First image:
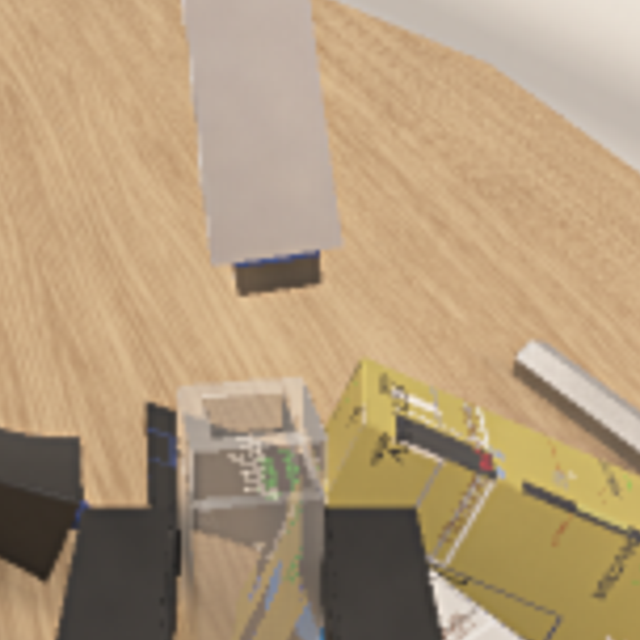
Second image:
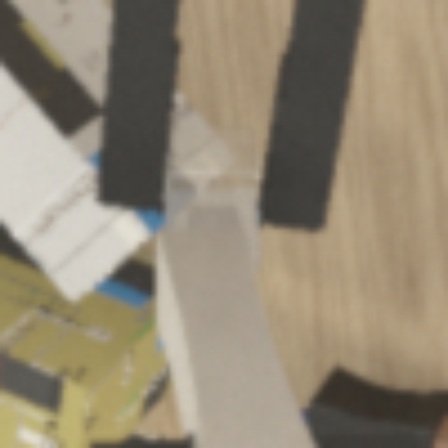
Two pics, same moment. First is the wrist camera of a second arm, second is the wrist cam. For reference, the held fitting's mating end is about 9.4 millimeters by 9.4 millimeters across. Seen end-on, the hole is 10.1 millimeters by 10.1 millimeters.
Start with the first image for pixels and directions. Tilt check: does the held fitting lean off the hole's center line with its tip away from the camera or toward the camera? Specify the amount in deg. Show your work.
If it were straight, the held fitting would be seen about 67° from end-on
It's seen about 65° from end-on
Its tail end leans 67 - 65 = 2° toward the camera, so its tip points away from the camera
Final answer: away, 2 deg
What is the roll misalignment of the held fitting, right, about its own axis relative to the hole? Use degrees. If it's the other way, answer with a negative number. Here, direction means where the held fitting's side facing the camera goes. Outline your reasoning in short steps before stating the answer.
Across its tip, its midline runs from (236,279) to (314,268)
Matched to the hole, that would run from (236,280) to (314,266)
So it's rolled about 4° left
Final answer: -4
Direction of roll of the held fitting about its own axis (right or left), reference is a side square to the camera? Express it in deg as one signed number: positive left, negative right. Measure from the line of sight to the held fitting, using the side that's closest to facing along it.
-3
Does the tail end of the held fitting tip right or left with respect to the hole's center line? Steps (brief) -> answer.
Tip at (275,273)
20 mm back along its center line: (255,102)
If it were straight, that would be at (277,99)
The difference has a component of 22.5 px left
At about 9.44 px/mm, that's 22.5 / 9.44 = 2.4 mm
Its tail end leans asin(2.4 / 20) = 7° that way, so its tip points right
Final answer: left
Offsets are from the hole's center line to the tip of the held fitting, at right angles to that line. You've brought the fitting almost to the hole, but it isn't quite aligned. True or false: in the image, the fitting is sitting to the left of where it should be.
False
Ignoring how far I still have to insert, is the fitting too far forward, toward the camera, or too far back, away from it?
It's too far forward.
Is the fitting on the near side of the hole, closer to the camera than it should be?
Yes
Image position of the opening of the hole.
(249,412)
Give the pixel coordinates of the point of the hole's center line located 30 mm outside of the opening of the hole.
(250,178)
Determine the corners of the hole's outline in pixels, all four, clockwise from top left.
(203,396), (282,390), (297,429), (214,436)
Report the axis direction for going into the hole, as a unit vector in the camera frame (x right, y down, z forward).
[0.00, 0.89, 0.46]
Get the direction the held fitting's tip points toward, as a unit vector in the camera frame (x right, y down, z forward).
[0.12, 0.86, 0.49]
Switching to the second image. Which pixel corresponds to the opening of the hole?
(212,232)
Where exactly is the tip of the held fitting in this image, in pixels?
(197,260)
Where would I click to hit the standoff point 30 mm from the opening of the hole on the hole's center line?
(211,312)
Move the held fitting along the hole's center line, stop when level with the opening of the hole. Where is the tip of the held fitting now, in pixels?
(199,210)
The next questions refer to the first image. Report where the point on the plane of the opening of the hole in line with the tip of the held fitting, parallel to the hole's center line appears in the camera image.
(273,428)
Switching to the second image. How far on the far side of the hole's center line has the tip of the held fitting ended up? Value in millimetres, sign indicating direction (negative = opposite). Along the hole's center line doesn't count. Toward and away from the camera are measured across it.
-4.1
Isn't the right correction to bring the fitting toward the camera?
No
